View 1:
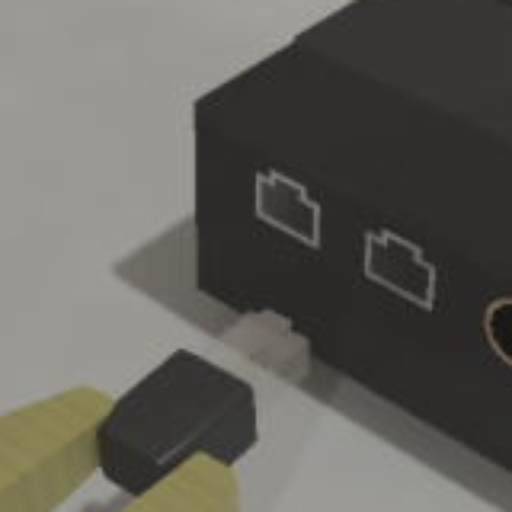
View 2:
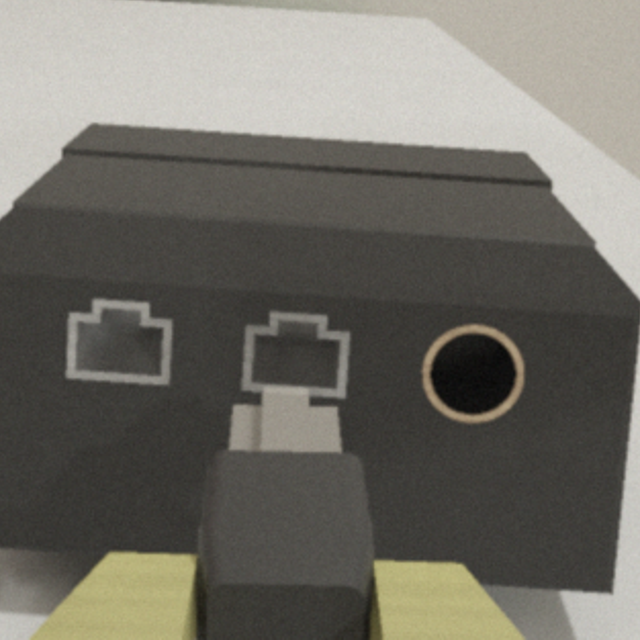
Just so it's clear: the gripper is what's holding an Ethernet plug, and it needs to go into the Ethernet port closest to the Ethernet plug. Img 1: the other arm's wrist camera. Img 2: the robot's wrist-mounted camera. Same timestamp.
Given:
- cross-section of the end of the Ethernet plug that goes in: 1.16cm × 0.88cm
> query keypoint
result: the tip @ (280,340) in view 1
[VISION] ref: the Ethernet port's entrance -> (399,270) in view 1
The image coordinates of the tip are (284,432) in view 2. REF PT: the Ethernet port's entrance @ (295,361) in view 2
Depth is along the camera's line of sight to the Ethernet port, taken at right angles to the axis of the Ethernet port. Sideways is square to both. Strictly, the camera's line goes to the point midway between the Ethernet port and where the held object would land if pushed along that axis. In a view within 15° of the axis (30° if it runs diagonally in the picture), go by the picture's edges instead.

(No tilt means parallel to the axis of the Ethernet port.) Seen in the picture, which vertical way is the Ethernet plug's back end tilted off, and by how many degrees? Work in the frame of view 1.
Down, 3°
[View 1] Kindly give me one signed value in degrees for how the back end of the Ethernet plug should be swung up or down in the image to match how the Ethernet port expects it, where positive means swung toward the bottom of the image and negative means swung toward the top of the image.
-3°
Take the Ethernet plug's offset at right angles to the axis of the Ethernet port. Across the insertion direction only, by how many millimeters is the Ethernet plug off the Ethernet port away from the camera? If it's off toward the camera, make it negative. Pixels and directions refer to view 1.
-2.8 mm
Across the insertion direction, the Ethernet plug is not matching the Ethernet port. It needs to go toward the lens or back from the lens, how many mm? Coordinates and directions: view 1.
Back from the lens, 2.8 mm.
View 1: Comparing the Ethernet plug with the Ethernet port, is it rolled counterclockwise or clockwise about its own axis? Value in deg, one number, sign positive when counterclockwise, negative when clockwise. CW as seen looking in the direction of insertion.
2
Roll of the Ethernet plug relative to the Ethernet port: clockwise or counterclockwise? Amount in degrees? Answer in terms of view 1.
counterclockwise, 2°
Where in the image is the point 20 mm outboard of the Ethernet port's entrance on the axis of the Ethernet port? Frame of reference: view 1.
(324,329)
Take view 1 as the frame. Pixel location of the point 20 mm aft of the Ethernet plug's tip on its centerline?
(197,413)
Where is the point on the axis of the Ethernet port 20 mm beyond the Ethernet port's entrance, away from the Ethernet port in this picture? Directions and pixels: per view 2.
(291,425)
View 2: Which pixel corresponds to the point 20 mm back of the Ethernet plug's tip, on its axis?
(284,538)
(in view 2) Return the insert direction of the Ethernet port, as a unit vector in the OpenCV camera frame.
[0.03, -0.12, 0.99]
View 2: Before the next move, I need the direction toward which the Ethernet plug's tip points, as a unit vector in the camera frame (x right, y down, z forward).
[-0.01, -0.16, 0.99]
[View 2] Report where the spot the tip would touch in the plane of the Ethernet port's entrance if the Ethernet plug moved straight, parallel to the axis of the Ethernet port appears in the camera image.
(291,333)
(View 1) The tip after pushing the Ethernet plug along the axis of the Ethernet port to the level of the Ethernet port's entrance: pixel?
(397,250)
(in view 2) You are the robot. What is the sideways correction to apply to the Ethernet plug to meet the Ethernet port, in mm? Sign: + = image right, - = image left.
+0.8 mm
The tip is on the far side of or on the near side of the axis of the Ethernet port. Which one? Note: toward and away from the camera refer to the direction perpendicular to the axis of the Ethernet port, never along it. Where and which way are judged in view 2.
near side
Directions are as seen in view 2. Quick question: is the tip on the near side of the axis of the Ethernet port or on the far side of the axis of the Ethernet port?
near side
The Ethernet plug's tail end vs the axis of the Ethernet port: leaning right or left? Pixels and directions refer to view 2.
right
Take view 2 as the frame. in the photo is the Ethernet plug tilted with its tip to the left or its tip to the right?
left
